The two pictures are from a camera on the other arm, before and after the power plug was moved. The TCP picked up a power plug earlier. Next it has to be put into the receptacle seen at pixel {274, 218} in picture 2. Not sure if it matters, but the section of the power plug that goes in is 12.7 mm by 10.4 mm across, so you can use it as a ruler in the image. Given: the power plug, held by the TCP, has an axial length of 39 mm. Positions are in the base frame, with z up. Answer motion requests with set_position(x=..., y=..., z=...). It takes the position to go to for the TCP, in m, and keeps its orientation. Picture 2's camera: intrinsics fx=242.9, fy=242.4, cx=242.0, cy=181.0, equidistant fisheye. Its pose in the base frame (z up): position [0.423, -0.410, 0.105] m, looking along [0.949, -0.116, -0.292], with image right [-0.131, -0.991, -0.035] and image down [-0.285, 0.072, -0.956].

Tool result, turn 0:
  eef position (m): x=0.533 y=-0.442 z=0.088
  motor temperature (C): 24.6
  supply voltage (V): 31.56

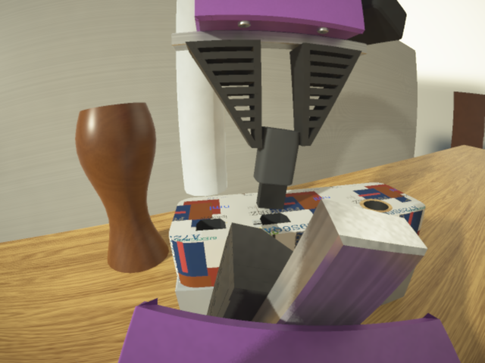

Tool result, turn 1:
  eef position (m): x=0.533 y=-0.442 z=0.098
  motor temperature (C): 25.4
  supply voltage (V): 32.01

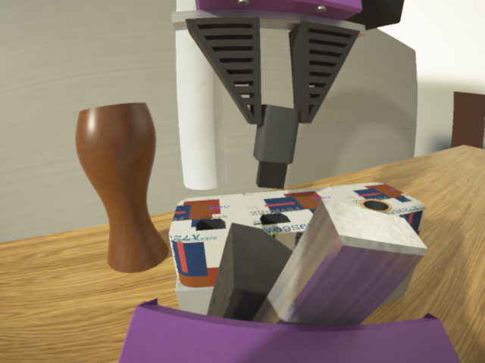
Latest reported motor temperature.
25.4 C

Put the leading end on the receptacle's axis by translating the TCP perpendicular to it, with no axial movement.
set_position(x=0.519, y=-0.441, z=0.098)

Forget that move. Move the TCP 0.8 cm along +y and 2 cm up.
set_position(x=0.533, y=-0.434, z=0.118)

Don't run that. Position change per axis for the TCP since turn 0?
x=0.000 y=0.000 z=0.010
